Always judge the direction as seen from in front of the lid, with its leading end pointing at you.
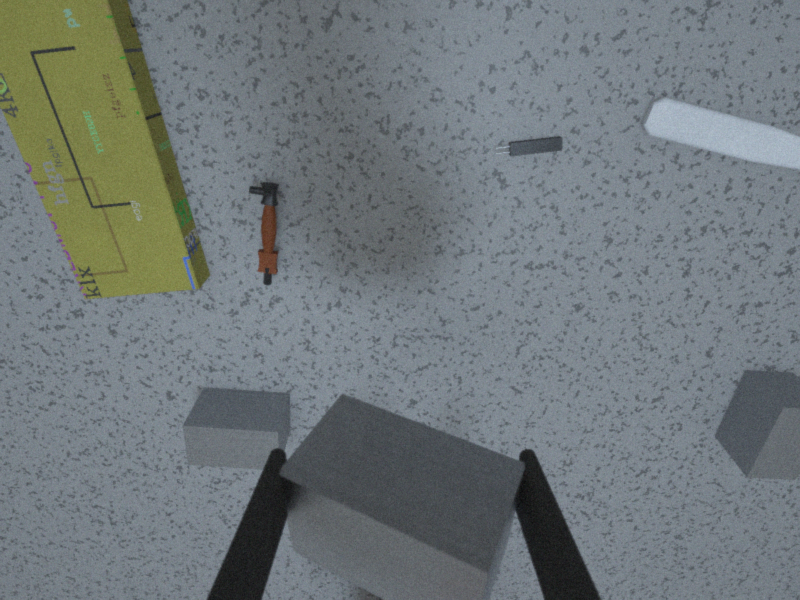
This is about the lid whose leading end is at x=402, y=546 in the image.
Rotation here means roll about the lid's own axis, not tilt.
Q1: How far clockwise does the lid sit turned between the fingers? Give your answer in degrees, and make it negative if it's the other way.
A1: -26

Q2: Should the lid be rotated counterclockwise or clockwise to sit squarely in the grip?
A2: clockwise

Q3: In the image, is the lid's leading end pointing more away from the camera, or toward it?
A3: away
